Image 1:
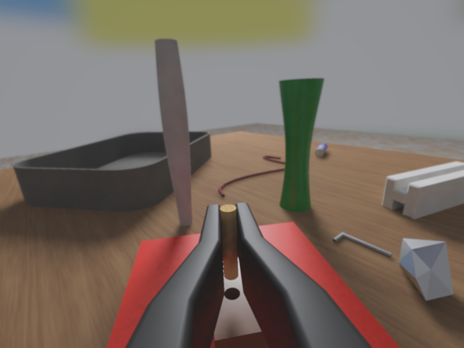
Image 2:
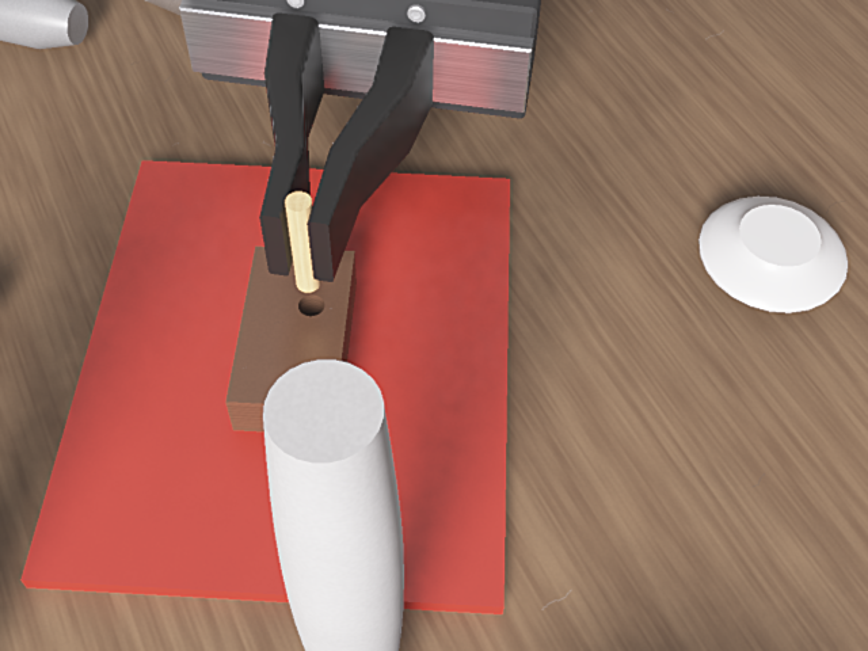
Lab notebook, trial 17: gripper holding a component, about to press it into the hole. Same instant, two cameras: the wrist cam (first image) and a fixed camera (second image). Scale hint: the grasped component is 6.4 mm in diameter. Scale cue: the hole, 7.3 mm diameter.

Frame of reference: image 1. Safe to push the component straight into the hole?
Yes. It's lined up and straight, so slide it straight in.

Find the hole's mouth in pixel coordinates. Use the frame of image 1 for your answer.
(232, 293)

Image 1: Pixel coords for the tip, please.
(231, 274)

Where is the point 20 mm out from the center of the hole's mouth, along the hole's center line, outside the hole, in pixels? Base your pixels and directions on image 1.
(230, 255)

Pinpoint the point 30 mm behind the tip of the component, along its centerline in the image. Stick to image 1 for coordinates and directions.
(228, 212)

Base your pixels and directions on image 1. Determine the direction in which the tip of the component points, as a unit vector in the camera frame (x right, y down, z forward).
[0.04, 0.95, 0.31]

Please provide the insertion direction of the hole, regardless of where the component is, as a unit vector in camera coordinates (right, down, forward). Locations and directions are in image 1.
[0.04, 0.95, 0.31]

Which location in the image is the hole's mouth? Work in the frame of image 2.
(311, 305)

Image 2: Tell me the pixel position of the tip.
(308, 282)

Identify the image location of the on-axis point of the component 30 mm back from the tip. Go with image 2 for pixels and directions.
(299, 207)

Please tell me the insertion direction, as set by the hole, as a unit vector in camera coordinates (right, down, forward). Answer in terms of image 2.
[-0.02, 0.58, 0.81]

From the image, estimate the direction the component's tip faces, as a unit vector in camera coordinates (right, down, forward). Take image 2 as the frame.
[-0.02, 0.58, 0.81]

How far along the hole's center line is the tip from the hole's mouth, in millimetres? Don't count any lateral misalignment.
10.2 mm

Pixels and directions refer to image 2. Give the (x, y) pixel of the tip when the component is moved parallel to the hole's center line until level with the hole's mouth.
(311, 305)

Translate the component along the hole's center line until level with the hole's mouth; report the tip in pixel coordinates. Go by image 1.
(232, 293)

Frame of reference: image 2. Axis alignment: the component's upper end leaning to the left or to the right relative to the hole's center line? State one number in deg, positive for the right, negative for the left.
0.0
